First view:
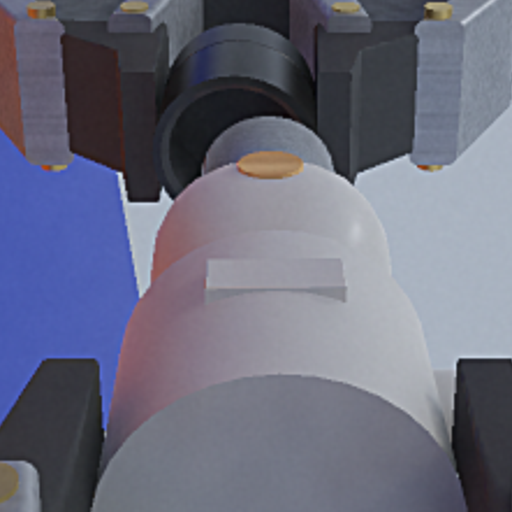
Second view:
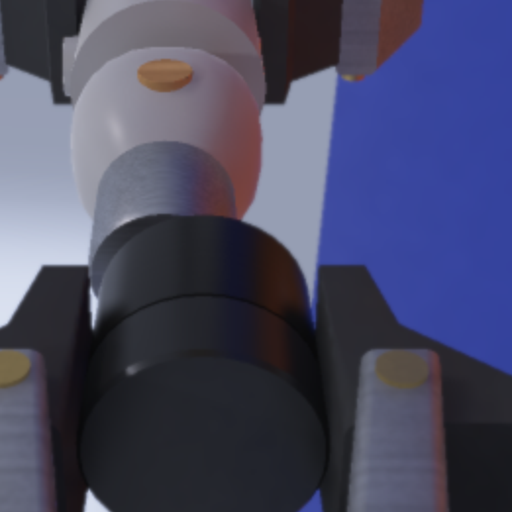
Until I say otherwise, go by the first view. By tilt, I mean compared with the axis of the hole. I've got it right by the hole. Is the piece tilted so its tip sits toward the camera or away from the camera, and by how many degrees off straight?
Tip away from the camera, 2°

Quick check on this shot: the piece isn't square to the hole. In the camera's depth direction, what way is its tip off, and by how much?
Away from the camera, 2°

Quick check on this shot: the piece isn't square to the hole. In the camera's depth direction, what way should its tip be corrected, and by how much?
Toward the camera, 2°

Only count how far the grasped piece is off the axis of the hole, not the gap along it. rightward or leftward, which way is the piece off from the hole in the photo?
rightward
